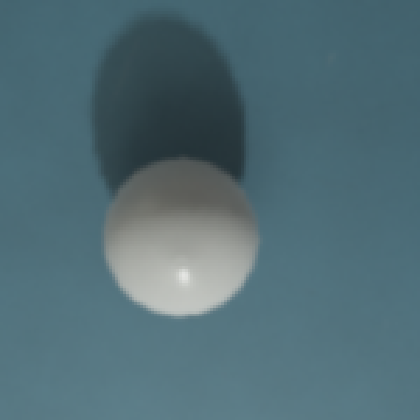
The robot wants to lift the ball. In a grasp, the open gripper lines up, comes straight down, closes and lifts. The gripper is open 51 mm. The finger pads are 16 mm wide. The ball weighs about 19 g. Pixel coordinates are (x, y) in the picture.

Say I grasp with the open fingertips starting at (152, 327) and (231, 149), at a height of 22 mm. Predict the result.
It's held firmly, and lifts cleanly.
